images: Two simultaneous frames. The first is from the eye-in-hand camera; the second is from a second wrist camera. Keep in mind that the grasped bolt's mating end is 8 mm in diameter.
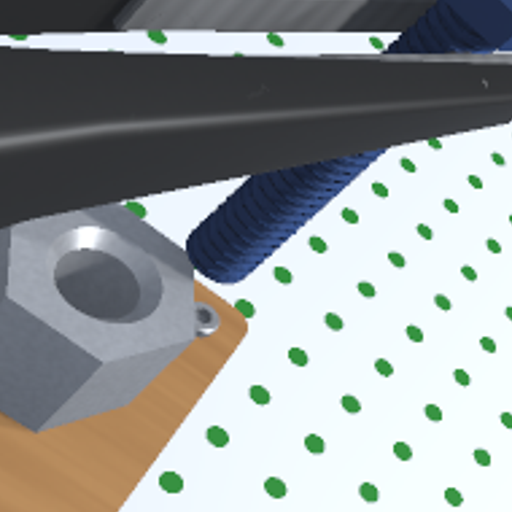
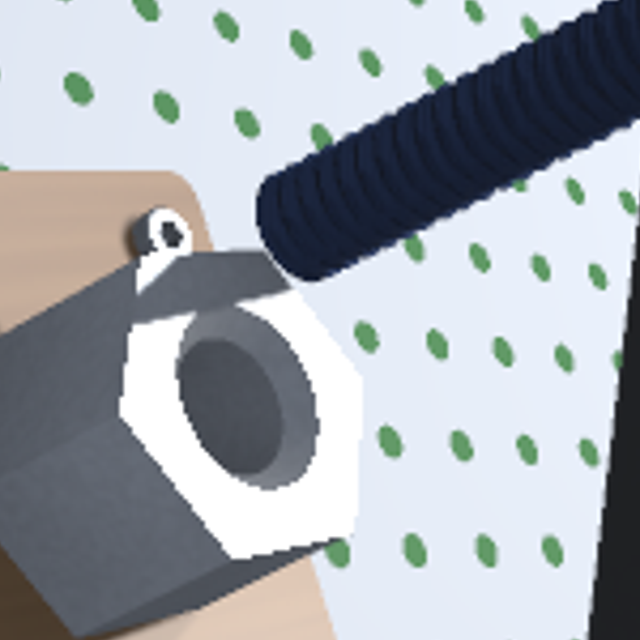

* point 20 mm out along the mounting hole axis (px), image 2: (496, 266)
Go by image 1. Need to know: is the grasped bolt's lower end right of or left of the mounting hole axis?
right
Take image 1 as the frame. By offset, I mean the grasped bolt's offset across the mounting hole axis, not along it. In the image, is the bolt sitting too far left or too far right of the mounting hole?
Right
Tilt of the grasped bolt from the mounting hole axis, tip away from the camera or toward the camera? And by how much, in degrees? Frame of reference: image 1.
away, 1°
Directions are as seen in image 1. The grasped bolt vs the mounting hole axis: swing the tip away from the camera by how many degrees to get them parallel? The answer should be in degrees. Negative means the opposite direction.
-1
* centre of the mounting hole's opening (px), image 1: (106, 275)
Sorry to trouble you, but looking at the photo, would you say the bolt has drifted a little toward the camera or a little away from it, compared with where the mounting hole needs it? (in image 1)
away
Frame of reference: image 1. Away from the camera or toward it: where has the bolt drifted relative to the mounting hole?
Away from it
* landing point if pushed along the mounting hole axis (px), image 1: (210, 263)
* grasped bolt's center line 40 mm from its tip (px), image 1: (442, 47)
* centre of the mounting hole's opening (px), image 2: (249, 396)
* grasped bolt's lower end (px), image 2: (293, 229)
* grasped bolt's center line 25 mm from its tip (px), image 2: (597, 73)
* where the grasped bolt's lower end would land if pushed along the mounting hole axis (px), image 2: (278, 237)
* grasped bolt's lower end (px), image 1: (217, 256)
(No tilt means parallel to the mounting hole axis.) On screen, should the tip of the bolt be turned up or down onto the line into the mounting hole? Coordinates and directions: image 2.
down
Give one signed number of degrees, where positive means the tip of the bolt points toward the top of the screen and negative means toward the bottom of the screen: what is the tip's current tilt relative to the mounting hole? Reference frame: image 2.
2
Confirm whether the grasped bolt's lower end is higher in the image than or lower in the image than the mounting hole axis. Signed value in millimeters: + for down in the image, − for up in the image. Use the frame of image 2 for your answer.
-8.0
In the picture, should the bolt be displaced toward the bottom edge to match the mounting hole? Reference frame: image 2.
Yes
